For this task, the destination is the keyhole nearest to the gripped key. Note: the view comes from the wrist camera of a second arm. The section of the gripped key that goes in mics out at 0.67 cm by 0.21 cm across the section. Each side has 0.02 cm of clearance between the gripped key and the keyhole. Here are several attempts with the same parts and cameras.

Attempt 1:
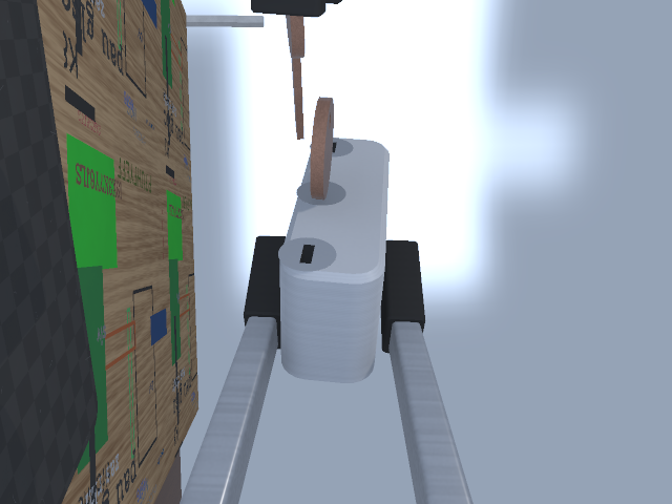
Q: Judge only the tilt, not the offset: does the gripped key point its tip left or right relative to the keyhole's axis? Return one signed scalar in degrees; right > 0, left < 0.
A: +2
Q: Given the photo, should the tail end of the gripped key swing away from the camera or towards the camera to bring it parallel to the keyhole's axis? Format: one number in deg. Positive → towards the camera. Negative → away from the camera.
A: -16
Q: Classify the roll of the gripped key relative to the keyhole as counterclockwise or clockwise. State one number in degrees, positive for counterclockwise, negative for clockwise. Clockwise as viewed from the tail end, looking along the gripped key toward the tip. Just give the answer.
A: +13
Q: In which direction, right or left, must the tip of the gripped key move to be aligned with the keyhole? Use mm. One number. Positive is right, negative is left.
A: +9
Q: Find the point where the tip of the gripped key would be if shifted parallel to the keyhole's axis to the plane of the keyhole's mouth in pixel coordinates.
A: (300, 141)
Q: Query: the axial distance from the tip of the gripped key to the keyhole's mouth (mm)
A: 1 mm

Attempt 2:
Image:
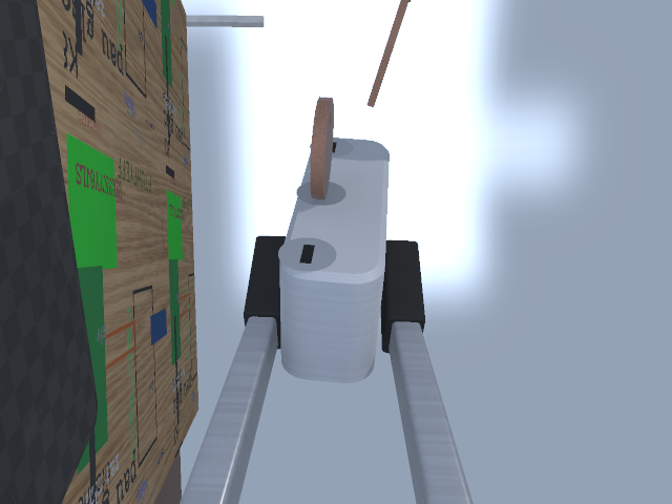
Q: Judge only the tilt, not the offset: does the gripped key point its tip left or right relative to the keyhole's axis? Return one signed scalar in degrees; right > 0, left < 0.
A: -14
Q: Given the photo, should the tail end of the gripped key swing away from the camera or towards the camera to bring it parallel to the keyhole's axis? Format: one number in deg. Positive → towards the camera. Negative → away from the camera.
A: +13
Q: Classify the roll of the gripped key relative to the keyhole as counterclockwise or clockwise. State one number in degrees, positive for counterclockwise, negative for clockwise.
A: -2
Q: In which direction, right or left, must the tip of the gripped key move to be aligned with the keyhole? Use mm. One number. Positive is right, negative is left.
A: -10
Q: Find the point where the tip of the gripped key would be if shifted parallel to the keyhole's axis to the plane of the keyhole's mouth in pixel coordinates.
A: (367, 143)
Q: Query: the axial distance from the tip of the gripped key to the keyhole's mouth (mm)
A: 12 mm

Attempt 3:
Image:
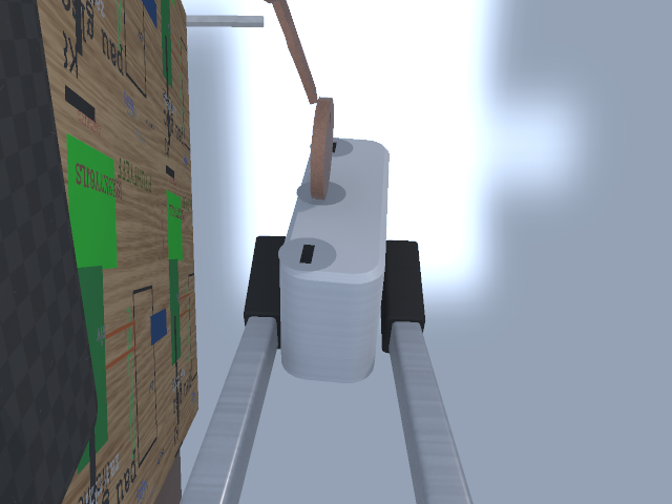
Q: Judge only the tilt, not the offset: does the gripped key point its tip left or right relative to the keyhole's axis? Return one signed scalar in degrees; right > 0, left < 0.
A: +20
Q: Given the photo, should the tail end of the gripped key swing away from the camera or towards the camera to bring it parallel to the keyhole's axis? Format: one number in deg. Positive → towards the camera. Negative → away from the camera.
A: 0
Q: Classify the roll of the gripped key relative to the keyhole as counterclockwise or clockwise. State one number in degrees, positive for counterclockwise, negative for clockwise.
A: -3
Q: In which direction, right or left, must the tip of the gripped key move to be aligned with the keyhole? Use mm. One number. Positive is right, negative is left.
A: +5
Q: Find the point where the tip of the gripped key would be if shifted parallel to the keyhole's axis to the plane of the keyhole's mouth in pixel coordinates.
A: (313, 138)
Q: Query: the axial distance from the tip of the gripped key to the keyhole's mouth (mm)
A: 11 mm
